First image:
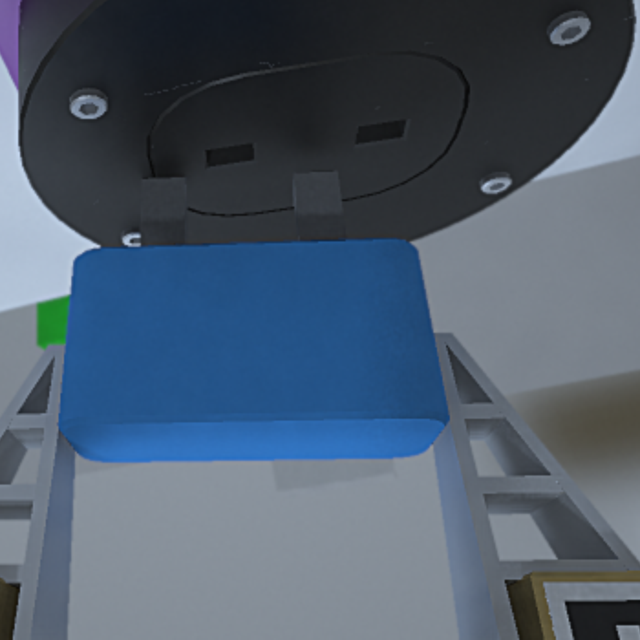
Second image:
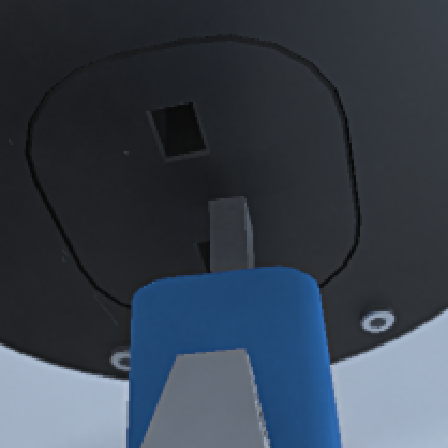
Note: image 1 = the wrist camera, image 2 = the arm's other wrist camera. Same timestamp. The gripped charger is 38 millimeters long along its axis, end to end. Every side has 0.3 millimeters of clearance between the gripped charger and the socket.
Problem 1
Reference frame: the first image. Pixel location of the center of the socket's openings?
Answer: [305, 145]

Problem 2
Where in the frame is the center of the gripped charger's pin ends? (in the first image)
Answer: [239, 180]

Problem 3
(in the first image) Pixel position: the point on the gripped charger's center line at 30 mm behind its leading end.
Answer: [247, 376]

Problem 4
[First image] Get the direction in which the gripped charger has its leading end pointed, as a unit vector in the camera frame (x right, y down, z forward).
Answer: [0.00, -0.84, 0.54]

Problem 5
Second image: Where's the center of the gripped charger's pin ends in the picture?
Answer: [245, 264]

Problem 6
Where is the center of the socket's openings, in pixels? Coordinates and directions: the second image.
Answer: [201, 201]

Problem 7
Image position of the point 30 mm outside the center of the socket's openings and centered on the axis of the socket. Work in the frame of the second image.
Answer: [210, 417]

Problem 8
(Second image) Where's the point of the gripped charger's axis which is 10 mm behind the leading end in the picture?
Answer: [248, 332]

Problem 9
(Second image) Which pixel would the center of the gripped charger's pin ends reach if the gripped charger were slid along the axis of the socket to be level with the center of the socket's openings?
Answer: [244, 251]

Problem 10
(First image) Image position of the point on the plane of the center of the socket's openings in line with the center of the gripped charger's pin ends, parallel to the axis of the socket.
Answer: [237, 168]

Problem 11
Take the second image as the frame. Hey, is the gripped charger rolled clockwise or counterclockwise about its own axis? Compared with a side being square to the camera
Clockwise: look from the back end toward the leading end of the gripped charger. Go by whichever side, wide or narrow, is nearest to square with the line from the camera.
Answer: counterclockwise

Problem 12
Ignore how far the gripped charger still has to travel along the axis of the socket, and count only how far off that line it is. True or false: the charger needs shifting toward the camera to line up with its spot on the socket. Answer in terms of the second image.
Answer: True

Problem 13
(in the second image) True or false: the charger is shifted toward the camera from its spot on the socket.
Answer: False

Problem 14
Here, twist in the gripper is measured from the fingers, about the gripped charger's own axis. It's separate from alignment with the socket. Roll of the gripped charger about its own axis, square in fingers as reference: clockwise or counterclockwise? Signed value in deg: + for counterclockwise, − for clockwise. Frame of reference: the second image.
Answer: -1

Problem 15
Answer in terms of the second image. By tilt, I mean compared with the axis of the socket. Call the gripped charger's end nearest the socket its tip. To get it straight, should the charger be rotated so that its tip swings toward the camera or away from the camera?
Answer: Away from the camera

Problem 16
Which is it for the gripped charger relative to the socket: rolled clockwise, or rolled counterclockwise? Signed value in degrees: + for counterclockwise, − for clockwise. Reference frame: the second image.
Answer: -2

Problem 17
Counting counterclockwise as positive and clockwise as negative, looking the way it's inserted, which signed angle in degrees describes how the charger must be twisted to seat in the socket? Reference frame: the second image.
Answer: 2°

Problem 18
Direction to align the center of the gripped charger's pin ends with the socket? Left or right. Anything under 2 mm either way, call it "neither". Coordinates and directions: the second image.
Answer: left

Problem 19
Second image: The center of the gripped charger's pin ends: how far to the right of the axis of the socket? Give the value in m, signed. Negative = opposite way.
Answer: 0.0048

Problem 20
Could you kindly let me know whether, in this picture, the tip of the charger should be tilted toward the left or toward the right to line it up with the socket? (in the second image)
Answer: The tip should be tilted toward the left.

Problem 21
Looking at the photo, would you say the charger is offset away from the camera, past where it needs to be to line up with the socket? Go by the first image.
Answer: Yes

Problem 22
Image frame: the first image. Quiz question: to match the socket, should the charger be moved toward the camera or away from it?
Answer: Toward it
